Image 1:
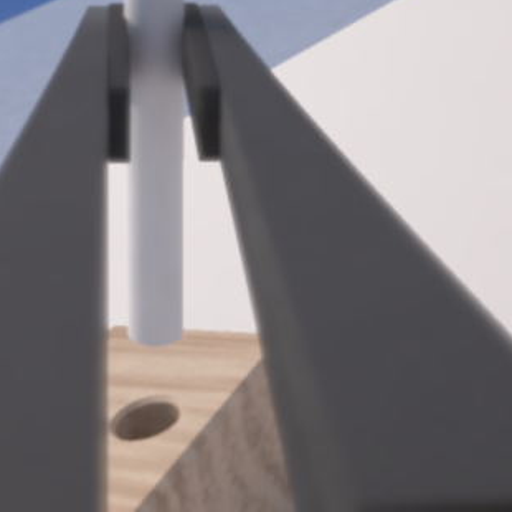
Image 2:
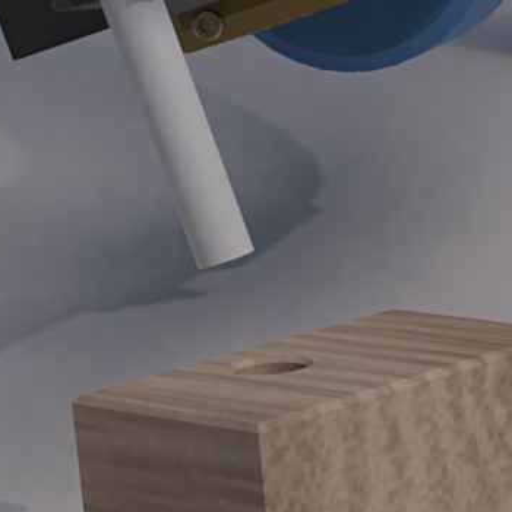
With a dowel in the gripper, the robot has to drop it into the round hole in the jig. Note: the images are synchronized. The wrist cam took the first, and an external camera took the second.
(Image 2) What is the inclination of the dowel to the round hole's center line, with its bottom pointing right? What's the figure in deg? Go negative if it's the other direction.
15
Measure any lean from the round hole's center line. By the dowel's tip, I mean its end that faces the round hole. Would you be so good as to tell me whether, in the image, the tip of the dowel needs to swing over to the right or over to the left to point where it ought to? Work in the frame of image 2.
It needs to swing 15° over to the left.
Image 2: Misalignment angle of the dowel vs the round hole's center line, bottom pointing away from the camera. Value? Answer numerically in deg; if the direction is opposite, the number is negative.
-6
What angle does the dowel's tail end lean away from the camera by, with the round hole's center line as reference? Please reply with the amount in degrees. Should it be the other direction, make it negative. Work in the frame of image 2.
6
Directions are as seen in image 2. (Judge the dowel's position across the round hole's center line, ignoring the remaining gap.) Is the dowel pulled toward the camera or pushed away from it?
pushed
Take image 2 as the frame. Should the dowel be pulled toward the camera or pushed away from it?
pulled
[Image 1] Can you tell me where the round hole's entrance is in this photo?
[146, 417]
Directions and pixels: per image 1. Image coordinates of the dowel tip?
[155, 332]
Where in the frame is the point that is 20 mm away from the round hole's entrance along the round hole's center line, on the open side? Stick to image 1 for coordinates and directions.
[105, 287]
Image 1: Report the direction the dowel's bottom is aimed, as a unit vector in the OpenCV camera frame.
[0.00, 0.97, 0.25]
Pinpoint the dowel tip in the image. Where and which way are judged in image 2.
[226, 259]
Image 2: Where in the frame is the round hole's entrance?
[270, 365]
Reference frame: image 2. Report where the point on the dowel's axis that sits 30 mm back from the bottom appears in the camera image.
[142, 30]
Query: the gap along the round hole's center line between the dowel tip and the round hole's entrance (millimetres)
13.2 mm
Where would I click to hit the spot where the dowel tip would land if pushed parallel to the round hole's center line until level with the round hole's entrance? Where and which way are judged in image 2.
[236, 361]
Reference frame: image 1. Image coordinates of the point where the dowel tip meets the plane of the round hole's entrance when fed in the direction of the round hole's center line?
[182, 418]
